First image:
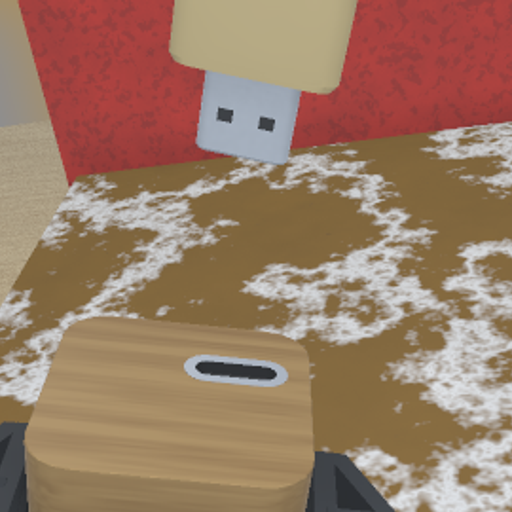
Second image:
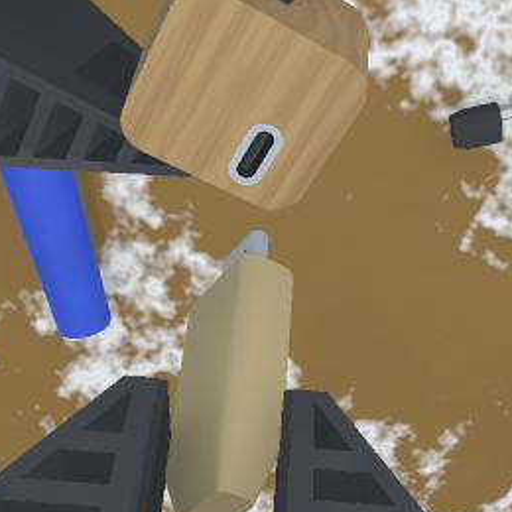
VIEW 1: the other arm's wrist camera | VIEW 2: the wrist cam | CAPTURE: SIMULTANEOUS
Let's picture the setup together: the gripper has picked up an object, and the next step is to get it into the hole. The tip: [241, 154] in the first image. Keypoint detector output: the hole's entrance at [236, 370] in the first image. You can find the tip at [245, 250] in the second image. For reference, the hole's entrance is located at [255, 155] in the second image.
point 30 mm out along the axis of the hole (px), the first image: [268, 68]
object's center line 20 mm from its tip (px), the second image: [230, 379]
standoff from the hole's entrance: 22.5 mm
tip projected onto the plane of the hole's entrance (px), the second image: [260, 146]
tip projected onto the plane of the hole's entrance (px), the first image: [220, 369]
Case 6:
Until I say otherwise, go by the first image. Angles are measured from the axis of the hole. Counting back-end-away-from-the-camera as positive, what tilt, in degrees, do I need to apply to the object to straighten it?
-2.8 degrees
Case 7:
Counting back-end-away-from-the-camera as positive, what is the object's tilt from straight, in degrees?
2.8 degrees
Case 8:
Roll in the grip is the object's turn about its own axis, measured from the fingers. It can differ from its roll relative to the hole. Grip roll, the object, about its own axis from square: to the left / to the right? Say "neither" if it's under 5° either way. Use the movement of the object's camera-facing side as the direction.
left
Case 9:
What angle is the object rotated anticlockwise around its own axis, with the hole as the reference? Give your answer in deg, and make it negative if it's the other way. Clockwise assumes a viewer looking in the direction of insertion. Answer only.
-6.3
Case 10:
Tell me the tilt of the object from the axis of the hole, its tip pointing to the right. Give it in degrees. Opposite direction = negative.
-4.1
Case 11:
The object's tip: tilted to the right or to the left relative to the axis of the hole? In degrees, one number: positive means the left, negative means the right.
4.1
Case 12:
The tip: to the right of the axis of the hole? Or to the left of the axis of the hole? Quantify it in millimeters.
1.6 mm left
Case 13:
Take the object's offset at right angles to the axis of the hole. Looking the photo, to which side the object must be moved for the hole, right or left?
Right
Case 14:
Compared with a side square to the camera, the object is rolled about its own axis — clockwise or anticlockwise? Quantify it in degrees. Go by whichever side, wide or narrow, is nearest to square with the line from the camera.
5.1° clockwise
